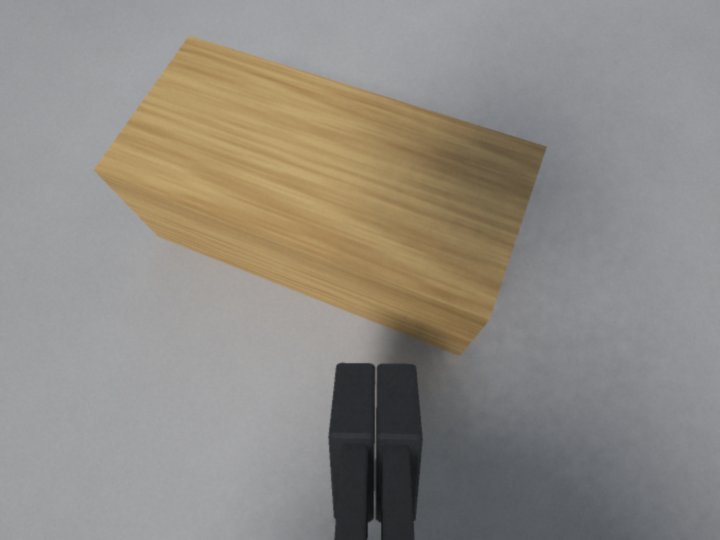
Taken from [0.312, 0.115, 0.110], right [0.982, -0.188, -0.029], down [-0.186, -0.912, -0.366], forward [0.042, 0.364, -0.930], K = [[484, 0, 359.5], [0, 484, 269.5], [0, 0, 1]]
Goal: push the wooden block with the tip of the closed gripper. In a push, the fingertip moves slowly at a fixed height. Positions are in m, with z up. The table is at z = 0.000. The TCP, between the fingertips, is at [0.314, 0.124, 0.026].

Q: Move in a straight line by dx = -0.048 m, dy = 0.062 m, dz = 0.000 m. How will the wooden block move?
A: It slides, and turns clockwise by about 10° (seen from above).

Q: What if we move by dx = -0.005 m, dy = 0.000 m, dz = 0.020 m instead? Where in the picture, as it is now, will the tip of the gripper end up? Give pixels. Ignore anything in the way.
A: [334, 399]

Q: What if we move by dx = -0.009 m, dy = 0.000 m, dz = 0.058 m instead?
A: [220, 333]
